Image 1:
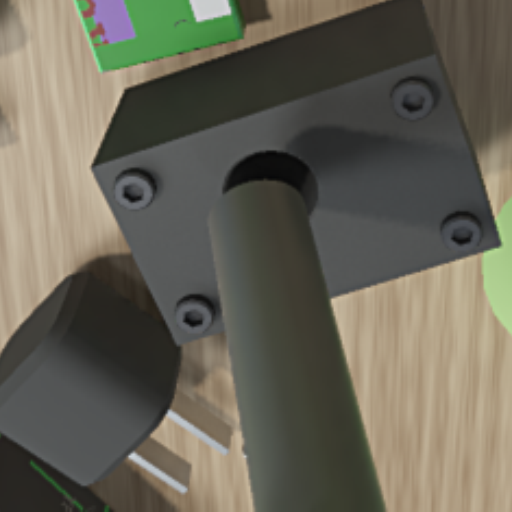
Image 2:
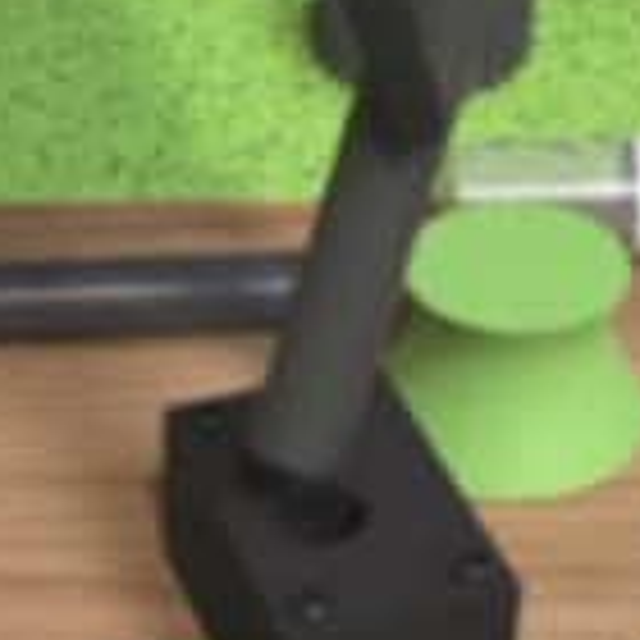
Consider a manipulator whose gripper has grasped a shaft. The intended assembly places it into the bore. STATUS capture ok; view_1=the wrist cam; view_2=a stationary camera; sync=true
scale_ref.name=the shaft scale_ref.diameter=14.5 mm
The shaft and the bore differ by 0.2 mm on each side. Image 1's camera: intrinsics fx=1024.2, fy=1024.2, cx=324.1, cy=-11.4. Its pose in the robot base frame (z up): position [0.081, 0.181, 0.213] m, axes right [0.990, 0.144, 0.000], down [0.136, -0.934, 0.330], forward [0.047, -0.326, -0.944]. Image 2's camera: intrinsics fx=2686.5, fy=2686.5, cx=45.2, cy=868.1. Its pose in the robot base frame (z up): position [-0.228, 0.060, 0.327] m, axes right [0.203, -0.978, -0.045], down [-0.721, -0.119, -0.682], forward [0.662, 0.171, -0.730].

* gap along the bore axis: 12.7 mm
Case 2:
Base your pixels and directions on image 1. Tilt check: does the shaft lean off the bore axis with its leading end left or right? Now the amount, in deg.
14° left
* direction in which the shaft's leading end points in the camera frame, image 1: [-0.21, -0.56, 0.80]
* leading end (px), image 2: (294, 450)
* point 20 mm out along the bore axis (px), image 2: (321, 403)
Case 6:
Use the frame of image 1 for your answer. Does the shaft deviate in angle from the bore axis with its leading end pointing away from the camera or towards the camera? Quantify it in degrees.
14° towards
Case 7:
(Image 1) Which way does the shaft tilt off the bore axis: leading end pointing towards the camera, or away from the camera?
towards
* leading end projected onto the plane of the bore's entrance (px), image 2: (293, 518)
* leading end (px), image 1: (257, 216)
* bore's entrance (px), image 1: (272, 193)
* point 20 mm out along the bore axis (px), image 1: (265, 266)
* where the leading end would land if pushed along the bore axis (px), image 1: (262, 173)
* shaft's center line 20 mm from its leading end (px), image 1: (281, 328)
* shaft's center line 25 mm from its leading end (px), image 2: (345, 293)
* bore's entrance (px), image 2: (317, 511)
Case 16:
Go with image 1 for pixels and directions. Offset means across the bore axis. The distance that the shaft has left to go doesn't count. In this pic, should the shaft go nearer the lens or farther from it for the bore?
Farther
